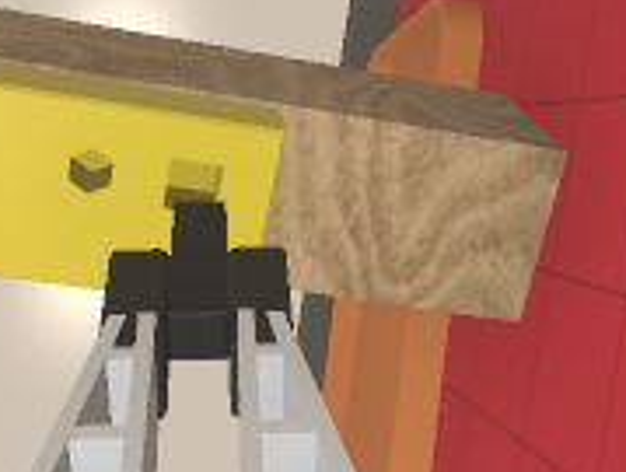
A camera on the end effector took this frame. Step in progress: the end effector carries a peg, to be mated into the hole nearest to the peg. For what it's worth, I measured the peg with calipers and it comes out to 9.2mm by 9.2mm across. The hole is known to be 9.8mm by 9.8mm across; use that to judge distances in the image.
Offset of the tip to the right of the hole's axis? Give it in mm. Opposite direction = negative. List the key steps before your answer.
Tip at (200, 221), hole at (193, 187)
Gap along the axis ≈ 9.3 mm
Pushed straight in, it lands at (199, 203)
Its miss has a component of 5.3 px to the right
Scale that way ≈ 5.4 px/mm
Offset = 5.3 / 5.4 = 1.0 mm
=> +1.0
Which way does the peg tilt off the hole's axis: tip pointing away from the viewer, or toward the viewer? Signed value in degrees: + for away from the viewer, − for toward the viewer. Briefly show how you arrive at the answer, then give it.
If it were straight, the peg would be seen about 21° from end-on
It's seen about 32° from end-on
Its back end leans 32 - 21 = 11° away from the viewer, so its tip points toward the viewer
=> -11
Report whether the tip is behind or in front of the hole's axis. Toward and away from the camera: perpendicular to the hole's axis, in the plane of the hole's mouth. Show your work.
Tip at (200, 221), hole at (193, 187)
Gap along the axis ≈ 9.3 mm
Pushed straight in, it lands at (199, 203)
Its miss has a component of 17.1 px away from the viewer
Scale that way ≈ 5.07 px/mm
Offset = 17.1 / 5.07 = 3.4 mm
=> behind
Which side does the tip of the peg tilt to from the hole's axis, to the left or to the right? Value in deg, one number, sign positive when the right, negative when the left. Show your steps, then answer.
Tip at (200, 221)
30 mm back along its center line: (198, 323)
If it were straight, that would be at (205, 291)
The difference has a component of 8.6 px to the left
At about 6.49 px/mm, that's 8.6 / 6.49 = 1.3 mm
Its back end leans asin(1.3 / 30) = 2° that way, so its tip points to the right
=> +2
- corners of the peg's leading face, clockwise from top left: (176, 201), (223, 201), (224, 240), (178, 241)
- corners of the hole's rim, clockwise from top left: (171, 158), (223, 166), (214, 215), (162, 207)
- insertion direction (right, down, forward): [-0.09, -0.34, 0.93]
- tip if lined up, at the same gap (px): (194, 204)
